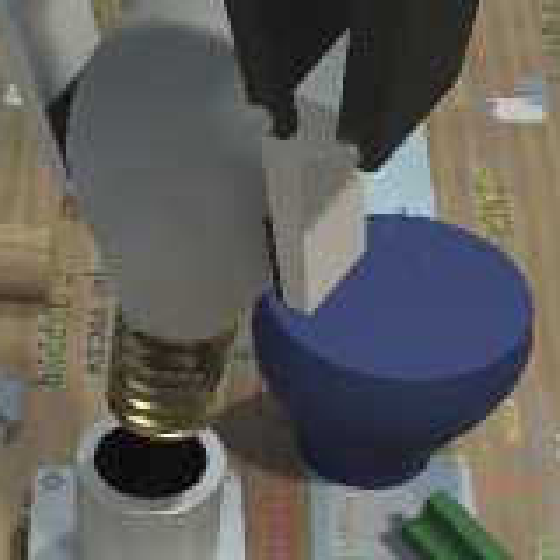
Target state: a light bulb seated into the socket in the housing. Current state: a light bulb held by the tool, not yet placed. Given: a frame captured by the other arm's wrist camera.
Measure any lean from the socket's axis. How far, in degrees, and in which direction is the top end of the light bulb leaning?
6° to the right

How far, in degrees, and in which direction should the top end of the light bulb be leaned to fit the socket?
6° to the left

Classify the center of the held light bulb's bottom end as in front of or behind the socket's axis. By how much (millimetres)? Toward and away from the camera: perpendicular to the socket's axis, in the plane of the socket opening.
1.5 mm in front

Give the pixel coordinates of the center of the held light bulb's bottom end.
(162,403)

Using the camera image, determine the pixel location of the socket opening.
(150,458)

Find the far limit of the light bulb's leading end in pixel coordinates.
(163,369)

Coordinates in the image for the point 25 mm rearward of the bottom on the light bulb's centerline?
(179,303)

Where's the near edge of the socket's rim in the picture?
(148,499)

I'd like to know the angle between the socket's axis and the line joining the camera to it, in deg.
48

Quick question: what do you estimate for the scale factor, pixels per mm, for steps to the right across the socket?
4.3

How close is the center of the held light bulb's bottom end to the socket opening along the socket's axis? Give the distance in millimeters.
17.0 mm

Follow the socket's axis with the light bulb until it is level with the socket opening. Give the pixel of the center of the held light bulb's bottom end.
(159,463)

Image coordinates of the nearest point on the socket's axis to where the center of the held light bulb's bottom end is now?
(153,398)

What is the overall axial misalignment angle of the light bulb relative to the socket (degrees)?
6
